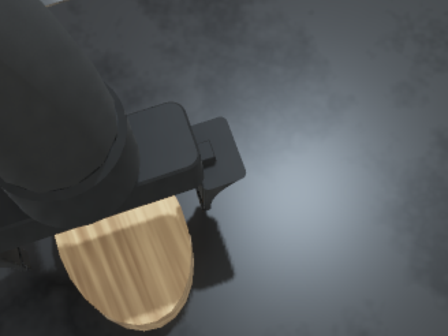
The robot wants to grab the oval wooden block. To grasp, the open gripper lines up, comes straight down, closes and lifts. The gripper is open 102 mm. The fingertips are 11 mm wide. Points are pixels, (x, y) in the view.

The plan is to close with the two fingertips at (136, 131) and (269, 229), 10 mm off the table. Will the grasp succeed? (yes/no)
no
